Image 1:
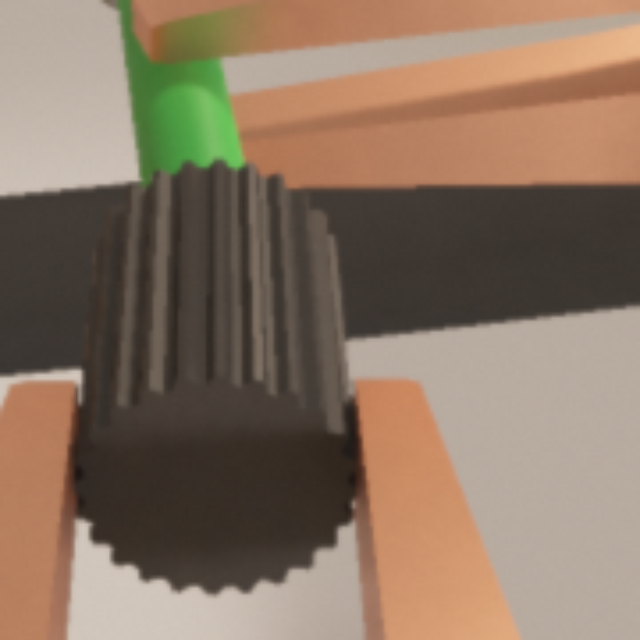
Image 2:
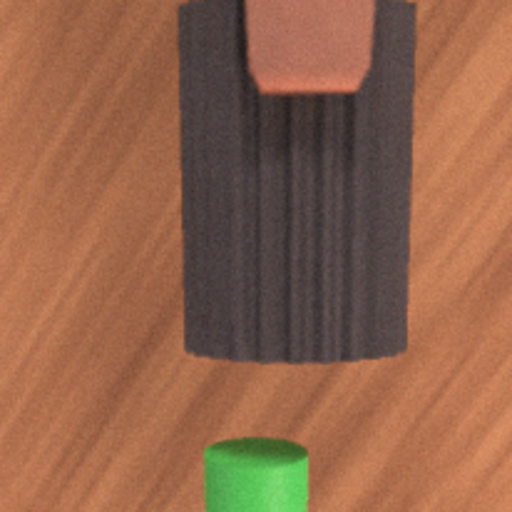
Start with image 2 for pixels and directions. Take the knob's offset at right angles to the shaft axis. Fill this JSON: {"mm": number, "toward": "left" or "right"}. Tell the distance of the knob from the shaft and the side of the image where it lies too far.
{"mm": 3, "toward": "right"}
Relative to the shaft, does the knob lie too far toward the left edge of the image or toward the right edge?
It lies too far toward the right edge.
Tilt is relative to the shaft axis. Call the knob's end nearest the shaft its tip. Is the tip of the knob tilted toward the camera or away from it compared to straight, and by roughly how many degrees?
Toward the camera, 6°
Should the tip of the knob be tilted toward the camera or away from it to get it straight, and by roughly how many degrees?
Away from the camera, 6°
